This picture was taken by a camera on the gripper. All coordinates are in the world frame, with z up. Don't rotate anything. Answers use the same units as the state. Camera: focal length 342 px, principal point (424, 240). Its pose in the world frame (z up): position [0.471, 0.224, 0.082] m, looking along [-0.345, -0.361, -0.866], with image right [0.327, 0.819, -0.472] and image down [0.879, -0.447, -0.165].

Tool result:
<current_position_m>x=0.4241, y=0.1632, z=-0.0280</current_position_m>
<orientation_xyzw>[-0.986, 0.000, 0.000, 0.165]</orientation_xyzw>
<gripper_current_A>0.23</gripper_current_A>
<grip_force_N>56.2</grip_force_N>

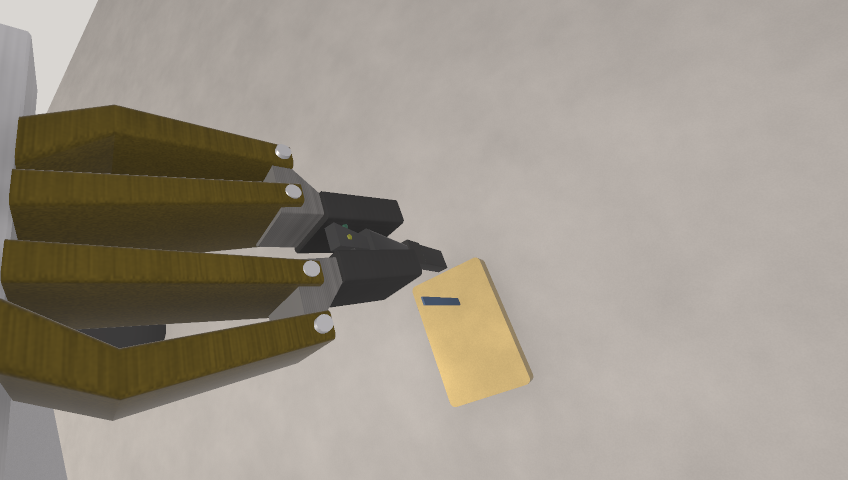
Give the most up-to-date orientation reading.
[-0.986, 0.000, 0.000, 0.165]
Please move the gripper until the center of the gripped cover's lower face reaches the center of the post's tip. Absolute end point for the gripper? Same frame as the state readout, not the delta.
x=0.4350, y=0.1384, z=-0.0455
